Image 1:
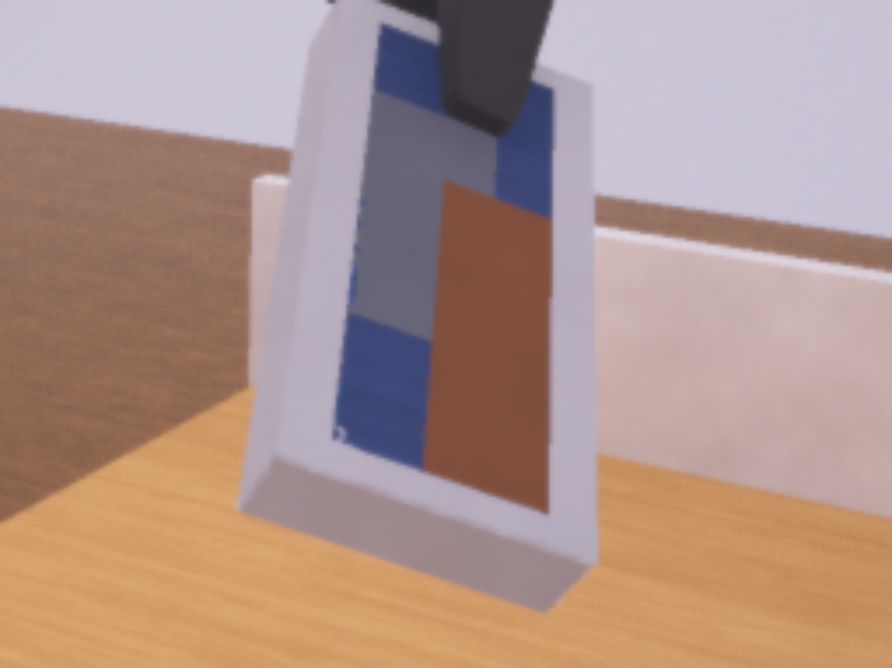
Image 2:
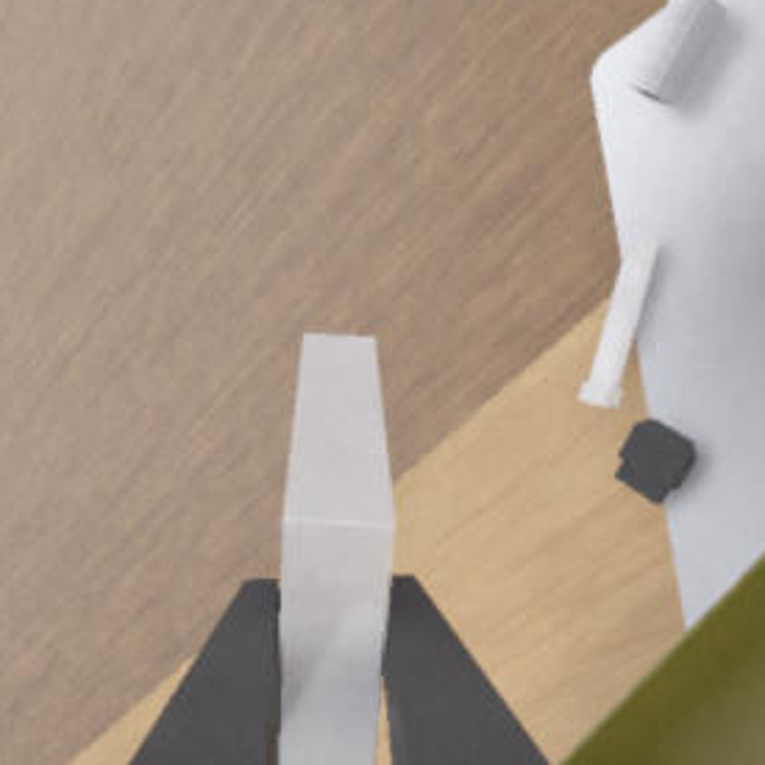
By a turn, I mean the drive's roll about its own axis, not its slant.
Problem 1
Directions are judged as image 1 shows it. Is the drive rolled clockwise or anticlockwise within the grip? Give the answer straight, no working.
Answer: Anticlockwise
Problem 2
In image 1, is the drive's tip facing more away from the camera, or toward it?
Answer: Toward
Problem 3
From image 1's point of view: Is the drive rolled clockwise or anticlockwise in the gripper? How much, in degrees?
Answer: 4° anticlockwise
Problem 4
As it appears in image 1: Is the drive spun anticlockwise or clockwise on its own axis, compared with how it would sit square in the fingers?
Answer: Anticlockwise
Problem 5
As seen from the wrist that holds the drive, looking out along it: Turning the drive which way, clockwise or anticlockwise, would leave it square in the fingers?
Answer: Anticlockwise
